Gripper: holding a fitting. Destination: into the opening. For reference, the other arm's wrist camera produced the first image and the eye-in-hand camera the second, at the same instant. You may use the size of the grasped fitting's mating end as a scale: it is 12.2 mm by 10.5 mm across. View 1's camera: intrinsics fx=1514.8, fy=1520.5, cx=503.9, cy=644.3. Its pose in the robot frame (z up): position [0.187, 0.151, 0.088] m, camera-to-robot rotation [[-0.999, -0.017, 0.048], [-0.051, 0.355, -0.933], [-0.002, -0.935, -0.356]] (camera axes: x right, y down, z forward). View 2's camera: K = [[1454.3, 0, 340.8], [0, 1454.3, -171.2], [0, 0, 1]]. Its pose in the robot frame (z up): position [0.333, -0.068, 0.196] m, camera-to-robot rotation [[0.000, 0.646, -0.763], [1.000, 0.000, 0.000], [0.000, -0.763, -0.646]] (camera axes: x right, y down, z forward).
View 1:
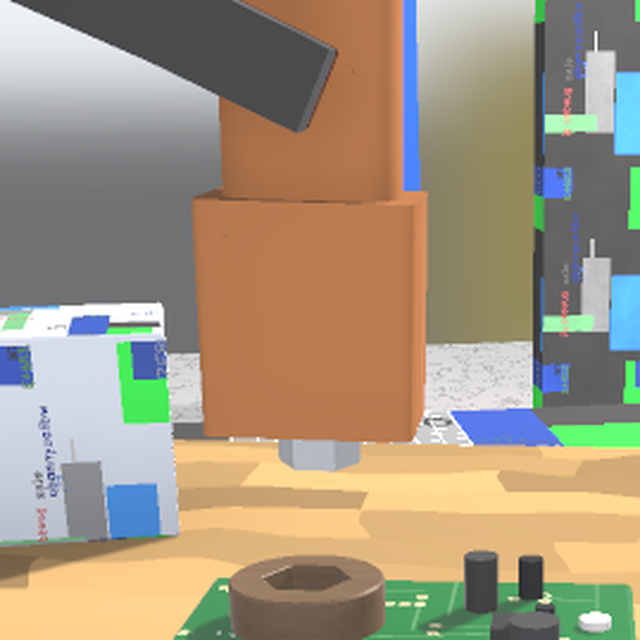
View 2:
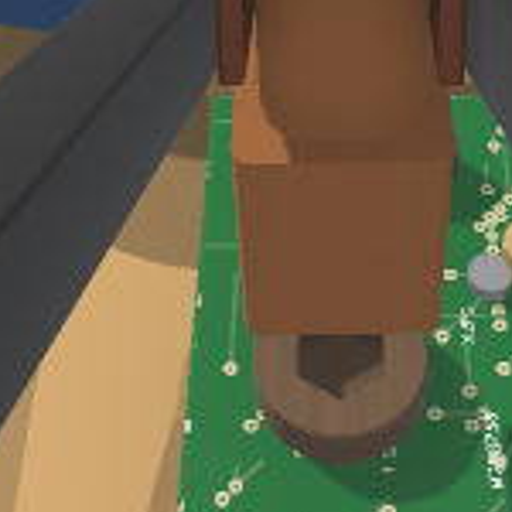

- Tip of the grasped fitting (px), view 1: (319, 462)
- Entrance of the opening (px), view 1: (306, 577)
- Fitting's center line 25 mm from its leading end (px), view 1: (316, 291)
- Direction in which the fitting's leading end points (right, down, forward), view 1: [-0.02, 0.93, 0.36]
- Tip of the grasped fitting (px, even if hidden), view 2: (340, 257)
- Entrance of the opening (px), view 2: (341, 351)
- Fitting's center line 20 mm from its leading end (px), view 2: (340, 158)
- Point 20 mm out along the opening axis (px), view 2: (341, 267)
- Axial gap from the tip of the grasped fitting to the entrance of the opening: 18 mm
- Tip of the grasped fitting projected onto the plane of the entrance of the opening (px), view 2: (340, 332)
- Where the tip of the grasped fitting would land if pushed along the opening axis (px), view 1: (324, 577)
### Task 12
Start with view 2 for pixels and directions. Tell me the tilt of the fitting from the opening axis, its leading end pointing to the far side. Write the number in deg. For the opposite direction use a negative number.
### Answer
-1
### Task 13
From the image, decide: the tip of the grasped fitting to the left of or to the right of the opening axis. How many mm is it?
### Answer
0 mm
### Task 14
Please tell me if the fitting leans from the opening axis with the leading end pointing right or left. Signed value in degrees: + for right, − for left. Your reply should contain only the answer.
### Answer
0
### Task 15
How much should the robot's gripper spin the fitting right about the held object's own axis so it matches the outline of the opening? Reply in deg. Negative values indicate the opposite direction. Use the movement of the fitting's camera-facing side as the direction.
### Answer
-1
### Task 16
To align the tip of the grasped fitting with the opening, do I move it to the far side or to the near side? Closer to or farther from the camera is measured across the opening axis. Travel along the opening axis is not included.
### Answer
Near side
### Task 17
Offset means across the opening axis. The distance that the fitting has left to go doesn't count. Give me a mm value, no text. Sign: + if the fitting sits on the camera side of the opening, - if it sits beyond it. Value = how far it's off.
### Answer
-3
